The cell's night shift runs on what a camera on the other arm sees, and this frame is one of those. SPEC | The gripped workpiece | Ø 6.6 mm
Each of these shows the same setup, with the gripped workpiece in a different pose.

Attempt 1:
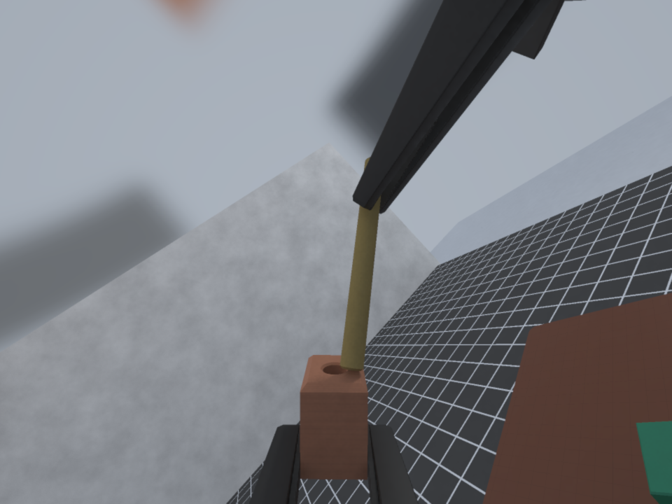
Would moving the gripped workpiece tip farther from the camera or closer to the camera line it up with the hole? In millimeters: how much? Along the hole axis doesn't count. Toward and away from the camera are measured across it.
Farther, 3.1 mm
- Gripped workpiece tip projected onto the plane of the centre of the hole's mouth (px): (351, 373)

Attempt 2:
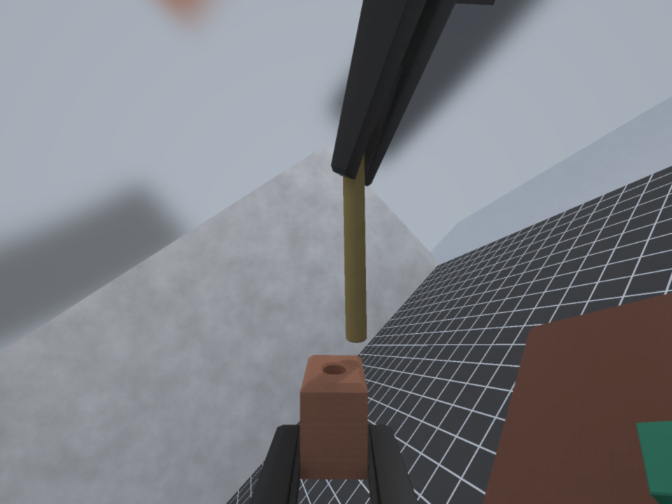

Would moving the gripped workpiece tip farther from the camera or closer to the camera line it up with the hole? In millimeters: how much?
Closer, 7.0 mm
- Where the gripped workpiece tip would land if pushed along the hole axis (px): (356, 358)

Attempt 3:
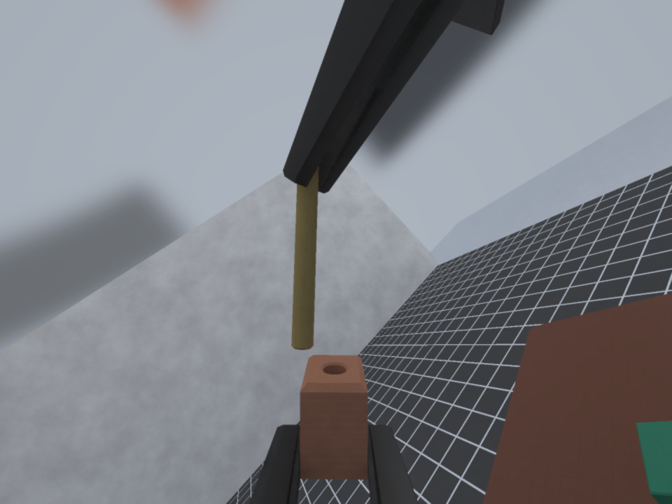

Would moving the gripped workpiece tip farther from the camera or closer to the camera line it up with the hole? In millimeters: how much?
Closer, 4.1 mm
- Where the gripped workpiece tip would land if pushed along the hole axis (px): (302, 362)

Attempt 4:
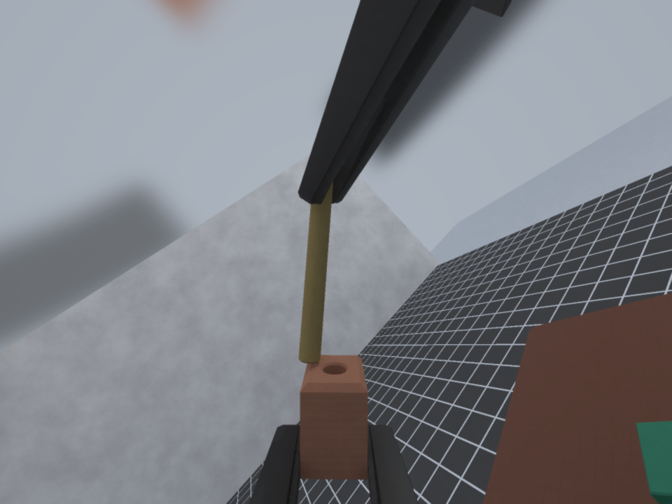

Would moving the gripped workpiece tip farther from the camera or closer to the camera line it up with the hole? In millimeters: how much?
Closer, 3.8 mm
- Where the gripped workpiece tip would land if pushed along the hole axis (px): (309, 362)

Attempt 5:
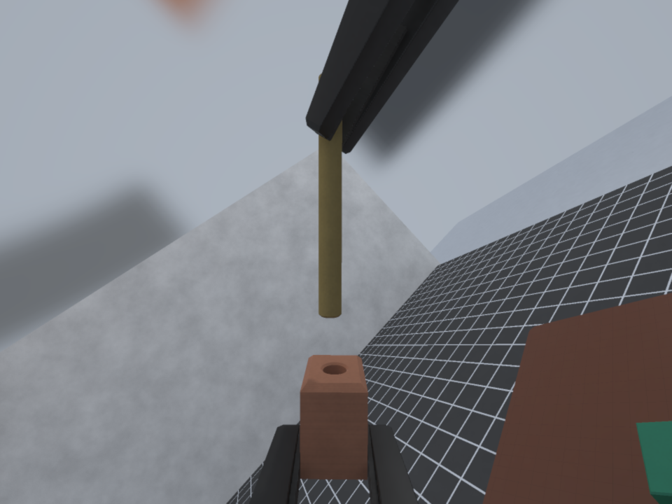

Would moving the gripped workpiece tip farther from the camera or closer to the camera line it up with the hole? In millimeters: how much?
Closer, 0.5 mm
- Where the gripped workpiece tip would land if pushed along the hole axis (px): (330, 367)

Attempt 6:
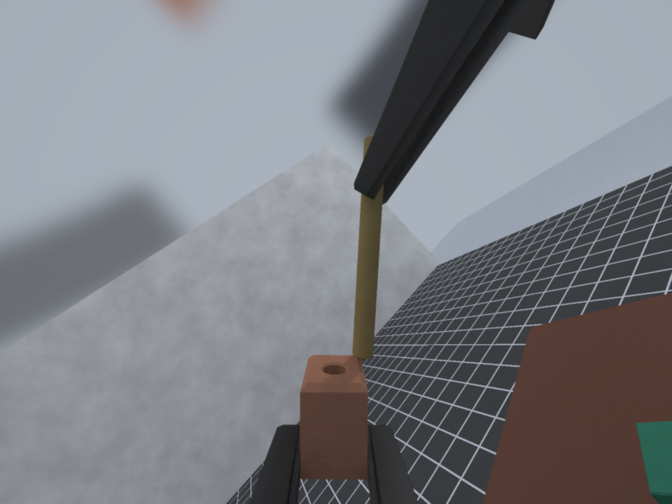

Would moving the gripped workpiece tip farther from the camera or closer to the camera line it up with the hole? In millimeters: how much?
Closer, 8.7 mm
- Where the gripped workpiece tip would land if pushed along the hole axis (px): (362, 356)

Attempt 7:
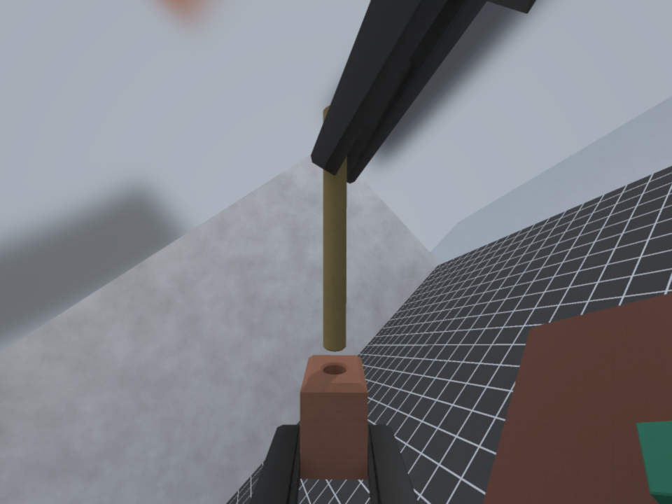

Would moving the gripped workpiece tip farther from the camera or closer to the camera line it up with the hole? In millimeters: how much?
0.0 mm
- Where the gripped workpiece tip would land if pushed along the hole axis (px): (334, 368)

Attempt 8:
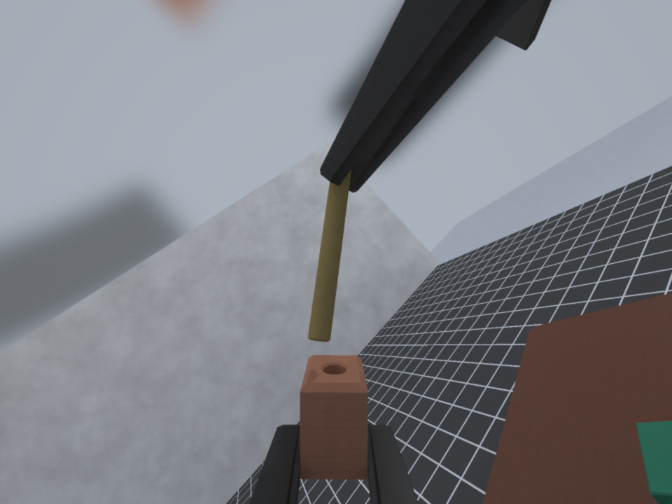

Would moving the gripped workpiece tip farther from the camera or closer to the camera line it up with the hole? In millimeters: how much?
Closer, 0.6 mm
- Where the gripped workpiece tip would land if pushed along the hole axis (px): (318, 367)
